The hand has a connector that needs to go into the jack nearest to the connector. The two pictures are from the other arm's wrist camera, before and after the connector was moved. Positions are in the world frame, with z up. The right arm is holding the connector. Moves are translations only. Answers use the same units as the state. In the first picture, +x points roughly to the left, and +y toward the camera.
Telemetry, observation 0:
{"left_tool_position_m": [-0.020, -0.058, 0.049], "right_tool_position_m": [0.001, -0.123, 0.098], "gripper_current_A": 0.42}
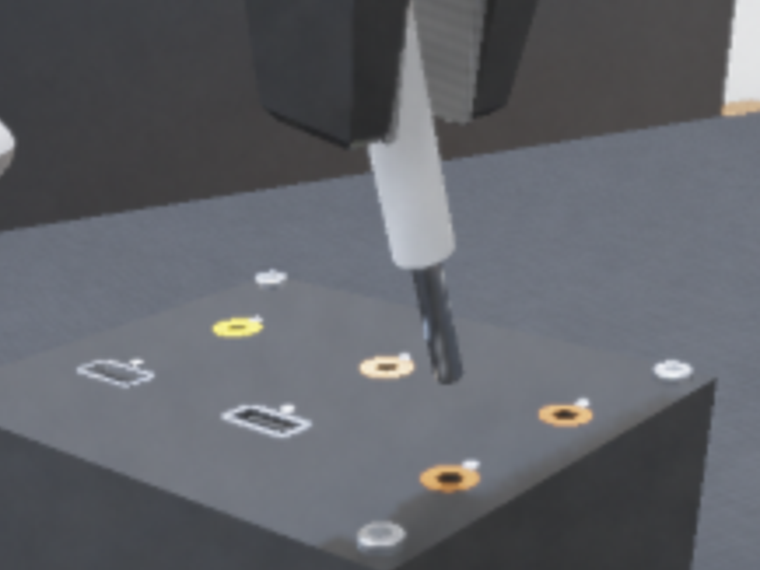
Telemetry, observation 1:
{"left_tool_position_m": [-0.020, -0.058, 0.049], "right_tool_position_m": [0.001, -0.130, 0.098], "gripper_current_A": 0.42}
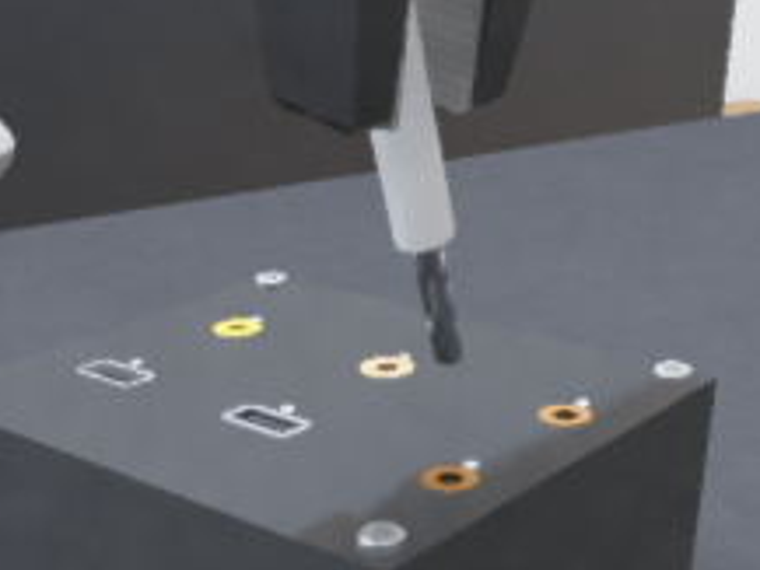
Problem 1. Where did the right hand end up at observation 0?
[0.001, -0.123, 0.098]
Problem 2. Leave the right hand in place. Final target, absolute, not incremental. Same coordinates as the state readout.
[0.001, -0.130, 0.098]
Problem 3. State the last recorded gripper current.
0.42 A
